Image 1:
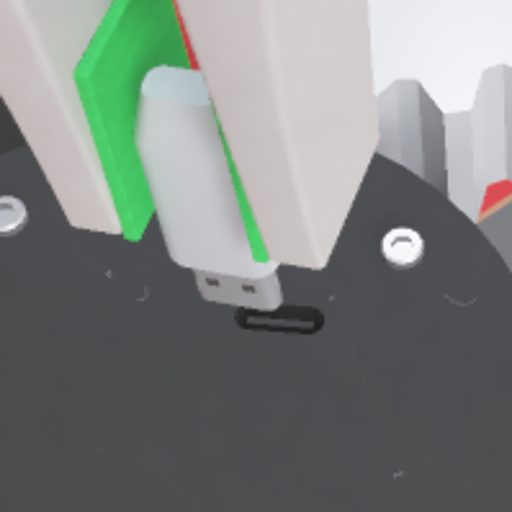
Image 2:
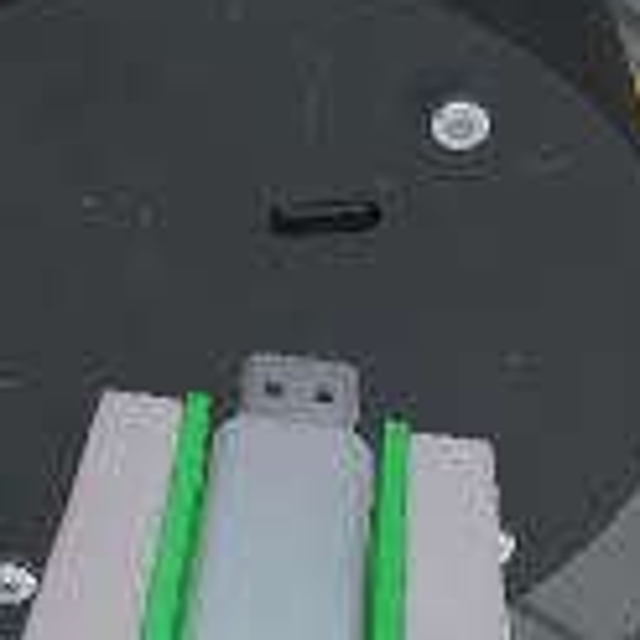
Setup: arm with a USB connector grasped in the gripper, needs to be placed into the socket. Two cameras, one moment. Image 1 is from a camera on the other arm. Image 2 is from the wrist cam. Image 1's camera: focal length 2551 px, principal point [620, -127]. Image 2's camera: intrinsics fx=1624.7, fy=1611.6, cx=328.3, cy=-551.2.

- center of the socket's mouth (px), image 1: [279, 318]
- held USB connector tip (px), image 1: [241, 296]
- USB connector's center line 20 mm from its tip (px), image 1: [203, 161]
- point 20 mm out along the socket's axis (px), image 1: [262, 201]
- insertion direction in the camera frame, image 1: [-0.02, 0.67, 0.74]
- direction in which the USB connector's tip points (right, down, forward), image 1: [0.07, 0.73, 0.69]
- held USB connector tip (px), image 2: [301, 368]
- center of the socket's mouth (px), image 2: [324, 218]
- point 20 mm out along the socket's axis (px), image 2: [329, 452]
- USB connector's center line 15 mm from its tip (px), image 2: [280, 559]
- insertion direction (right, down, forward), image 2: [-0.02, -0.33, 0.94]
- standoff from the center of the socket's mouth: 0.010 m
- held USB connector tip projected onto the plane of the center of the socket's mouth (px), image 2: [301, 260]
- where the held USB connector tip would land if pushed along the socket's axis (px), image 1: [250, 351]

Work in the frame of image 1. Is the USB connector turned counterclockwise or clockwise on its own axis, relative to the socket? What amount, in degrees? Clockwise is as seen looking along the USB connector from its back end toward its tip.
10 deg clockwise

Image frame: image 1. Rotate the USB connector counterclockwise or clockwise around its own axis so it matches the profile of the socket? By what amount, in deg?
10 deg counterclockwise

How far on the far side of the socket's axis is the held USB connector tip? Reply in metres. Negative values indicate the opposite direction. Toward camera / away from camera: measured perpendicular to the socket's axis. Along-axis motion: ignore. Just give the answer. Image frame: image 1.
-0.003

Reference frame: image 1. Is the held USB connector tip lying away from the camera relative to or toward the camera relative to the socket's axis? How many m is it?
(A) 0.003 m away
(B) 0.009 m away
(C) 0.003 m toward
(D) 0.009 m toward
C

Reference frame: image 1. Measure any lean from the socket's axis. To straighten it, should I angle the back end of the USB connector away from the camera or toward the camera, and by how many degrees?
Toward the camera, 5 degrees

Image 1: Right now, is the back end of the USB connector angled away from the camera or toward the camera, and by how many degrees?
Away from the camera, 5 degrees

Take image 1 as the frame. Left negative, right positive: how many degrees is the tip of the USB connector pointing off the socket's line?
4°

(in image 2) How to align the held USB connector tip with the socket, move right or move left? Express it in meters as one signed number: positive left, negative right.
-0.002

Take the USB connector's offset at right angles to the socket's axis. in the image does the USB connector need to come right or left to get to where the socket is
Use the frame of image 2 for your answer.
right
